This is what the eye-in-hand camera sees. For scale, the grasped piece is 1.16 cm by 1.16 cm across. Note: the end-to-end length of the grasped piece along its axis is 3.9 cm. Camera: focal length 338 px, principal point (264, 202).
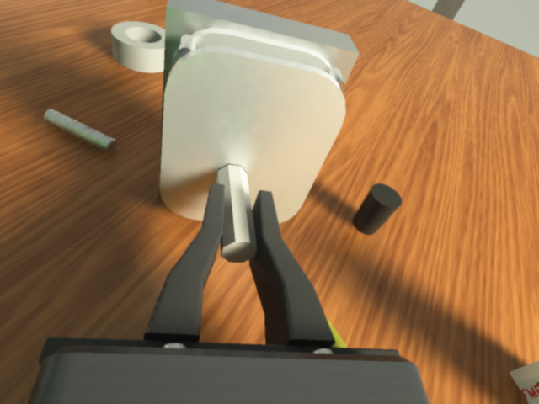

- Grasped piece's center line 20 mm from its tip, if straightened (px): (231, 212)

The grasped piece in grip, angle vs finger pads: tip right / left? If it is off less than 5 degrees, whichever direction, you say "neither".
neither
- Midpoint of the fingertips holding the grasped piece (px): (237, 204)
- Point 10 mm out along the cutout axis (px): (231, 192)
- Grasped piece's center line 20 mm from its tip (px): (235, 211)

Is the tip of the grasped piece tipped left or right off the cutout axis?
Left

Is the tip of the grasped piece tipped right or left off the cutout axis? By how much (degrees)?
4 degrees left
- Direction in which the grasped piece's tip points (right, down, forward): [-0.13, -0.72, 0.69]
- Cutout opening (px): (231, 175)
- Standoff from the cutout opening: 0.6 mm
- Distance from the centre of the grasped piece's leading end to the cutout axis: 0.1 mm
